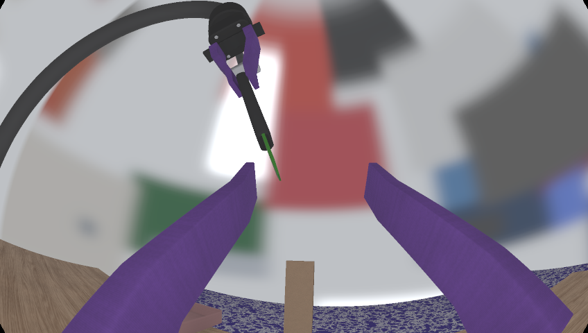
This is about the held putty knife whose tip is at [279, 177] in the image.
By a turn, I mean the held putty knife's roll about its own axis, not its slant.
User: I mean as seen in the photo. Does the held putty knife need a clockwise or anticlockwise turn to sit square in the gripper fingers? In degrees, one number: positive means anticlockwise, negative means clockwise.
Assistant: 12
